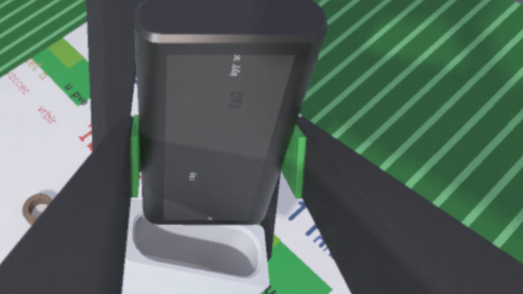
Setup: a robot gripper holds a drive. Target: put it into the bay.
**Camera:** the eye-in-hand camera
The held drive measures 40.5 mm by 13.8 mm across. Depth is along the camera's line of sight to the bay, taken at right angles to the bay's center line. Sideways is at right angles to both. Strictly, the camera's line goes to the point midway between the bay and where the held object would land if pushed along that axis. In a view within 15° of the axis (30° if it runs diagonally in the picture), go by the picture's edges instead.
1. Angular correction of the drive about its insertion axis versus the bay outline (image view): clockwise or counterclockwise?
clockwise
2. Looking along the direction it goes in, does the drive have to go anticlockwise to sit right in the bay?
No
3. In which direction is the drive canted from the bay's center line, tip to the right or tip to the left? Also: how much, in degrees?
12° right
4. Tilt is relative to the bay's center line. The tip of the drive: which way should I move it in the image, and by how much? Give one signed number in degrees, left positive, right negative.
12°
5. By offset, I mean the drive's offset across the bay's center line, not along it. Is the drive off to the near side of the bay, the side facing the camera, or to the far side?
far
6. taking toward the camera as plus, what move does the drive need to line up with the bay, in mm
+7 mm
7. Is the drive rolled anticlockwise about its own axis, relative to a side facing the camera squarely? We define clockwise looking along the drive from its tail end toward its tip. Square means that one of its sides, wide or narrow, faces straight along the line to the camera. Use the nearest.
Yes
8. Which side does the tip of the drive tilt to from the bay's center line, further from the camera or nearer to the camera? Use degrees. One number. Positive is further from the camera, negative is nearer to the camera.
+14
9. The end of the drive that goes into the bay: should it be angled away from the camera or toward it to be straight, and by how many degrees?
Toward the camera, 14°
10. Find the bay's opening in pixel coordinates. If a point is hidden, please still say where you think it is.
(198, 242)
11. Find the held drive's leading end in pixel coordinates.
(203, 207)
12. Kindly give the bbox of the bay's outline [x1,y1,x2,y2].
[135, 210, 259, 274]
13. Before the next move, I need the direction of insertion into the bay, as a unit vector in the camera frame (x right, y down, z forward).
[-0.30, 0.65, 0.70]
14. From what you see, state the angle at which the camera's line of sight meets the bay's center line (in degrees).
35
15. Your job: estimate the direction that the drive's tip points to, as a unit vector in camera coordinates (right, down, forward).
[0.01, 0.63, 0.78]
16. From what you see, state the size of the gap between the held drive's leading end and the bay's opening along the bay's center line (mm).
7
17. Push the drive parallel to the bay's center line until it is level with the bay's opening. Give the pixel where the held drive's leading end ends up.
(195, 217)
